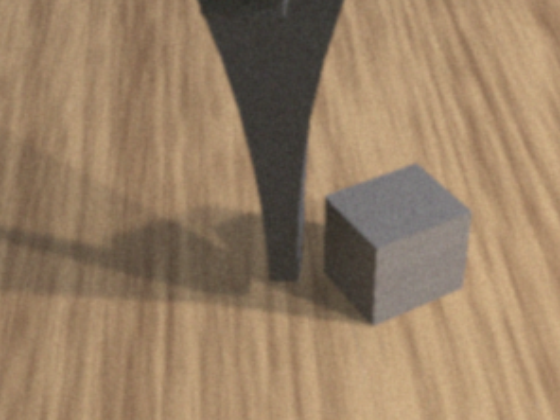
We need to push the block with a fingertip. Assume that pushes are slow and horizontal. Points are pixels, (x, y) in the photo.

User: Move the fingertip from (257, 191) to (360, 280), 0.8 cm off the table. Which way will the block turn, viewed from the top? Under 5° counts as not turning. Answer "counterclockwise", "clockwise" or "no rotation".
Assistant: counterclockwise
